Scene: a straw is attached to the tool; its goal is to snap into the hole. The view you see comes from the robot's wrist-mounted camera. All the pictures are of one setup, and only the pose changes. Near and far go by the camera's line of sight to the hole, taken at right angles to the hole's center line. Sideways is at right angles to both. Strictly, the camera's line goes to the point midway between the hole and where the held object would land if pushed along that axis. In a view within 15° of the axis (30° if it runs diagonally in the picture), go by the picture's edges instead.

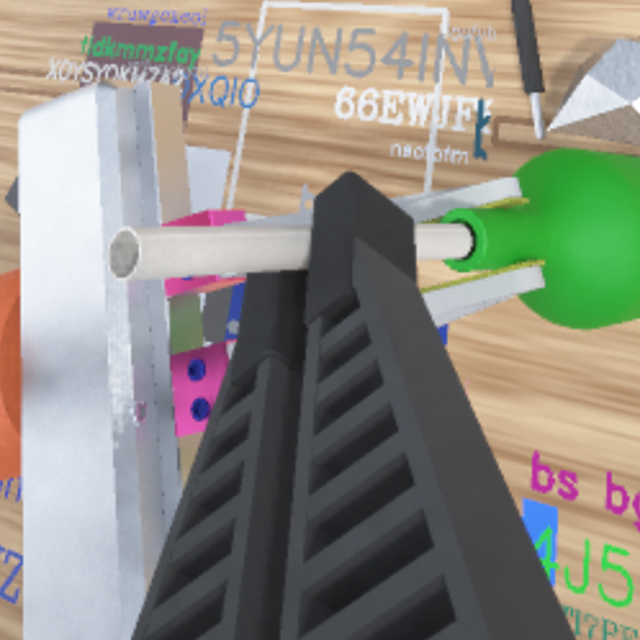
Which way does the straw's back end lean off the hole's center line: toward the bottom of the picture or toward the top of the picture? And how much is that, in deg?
0°
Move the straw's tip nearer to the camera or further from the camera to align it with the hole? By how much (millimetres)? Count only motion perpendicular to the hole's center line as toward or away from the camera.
0.5 mm nearer
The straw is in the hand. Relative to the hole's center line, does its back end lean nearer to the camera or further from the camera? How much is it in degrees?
0°
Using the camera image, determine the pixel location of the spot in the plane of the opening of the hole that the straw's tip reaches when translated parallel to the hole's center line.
[457, 240]
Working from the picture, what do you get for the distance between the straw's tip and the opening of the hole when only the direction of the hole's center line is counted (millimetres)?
0.2

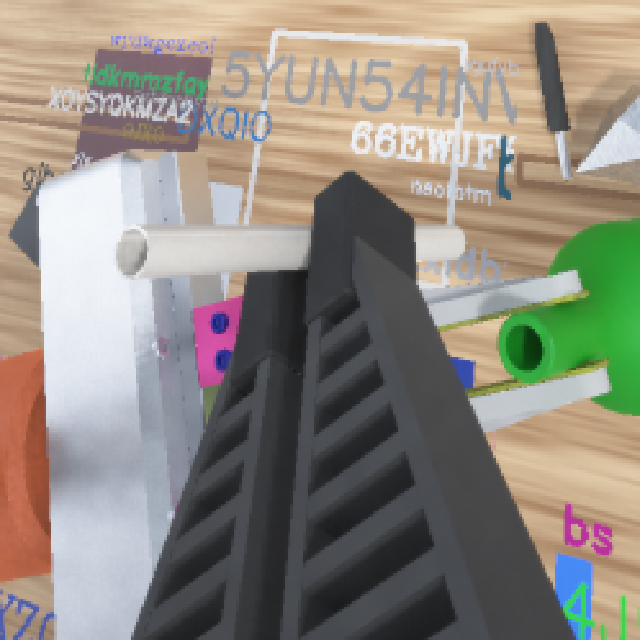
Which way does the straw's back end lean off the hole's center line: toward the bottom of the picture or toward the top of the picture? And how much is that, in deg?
2° up
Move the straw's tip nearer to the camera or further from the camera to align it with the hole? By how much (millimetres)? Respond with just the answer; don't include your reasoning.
9.9 mm nearer
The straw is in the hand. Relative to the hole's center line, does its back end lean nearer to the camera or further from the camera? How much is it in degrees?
1° nearer
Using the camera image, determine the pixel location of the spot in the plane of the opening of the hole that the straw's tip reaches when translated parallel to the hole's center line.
[458, 241]
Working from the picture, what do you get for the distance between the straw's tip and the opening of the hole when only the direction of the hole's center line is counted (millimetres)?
2.8

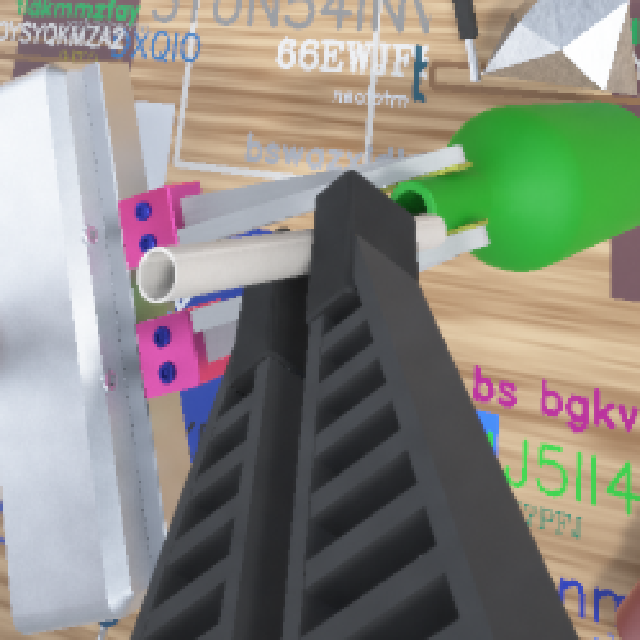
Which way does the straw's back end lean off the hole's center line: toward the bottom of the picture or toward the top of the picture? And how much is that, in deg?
2° up
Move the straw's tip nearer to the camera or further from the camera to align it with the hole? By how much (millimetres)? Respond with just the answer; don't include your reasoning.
6.7 mm further
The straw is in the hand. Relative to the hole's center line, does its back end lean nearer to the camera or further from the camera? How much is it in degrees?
5° nearer
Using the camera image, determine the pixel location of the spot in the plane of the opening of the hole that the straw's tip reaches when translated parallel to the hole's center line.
[442, 227]
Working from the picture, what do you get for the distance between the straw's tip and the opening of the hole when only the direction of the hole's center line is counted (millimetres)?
5.0

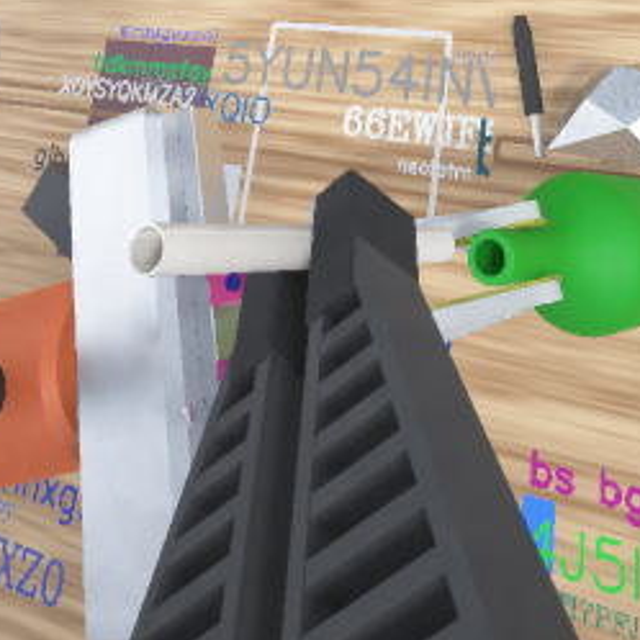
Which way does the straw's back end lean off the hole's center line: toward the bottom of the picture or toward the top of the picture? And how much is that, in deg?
0°
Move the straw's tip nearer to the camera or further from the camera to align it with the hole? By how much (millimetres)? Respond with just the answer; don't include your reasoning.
3.2 mm further
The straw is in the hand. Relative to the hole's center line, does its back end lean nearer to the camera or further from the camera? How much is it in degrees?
4° nearer
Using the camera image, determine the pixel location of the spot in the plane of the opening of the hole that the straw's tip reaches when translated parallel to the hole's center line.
[500, 242]
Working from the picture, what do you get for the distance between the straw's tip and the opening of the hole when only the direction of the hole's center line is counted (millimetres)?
28.7

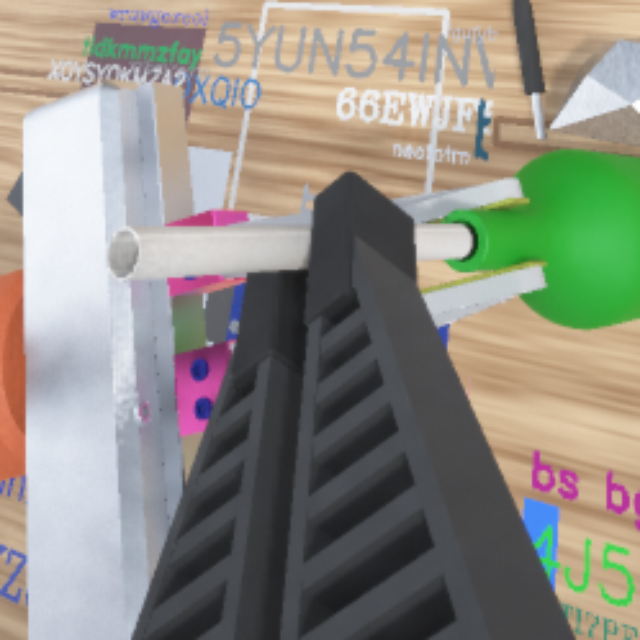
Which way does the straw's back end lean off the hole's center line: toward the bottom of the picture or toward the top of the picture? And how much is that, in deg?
0°
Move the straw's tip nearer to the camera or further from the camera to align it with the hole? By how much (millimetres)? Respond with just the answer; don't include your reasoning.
0.0 mm
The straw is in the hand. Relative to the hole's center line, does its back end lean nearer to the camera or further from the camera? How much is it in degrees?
0°
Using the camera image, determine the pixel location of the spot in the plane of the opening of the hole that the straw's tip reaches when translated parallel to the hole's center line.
[461, 240]
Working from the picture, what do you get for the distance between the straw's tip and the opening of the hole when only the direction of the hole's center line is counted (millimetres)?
1.6

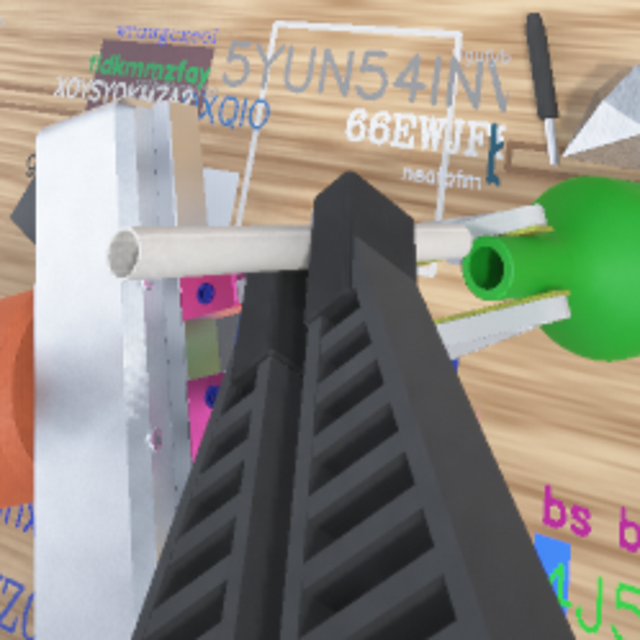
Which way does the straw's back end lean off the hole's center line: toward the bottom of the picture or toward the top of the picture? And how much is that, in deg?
1° down
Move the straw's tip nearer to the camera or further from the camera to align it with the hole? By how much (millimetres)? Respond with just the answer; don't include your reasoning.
4.6 mm nearer
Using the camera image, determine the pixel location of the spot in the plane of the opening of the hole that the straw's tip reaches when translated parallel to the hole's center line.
[465, 240]
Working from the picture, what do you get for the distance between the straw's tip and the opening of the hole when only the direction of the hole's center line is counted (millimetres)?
3.3
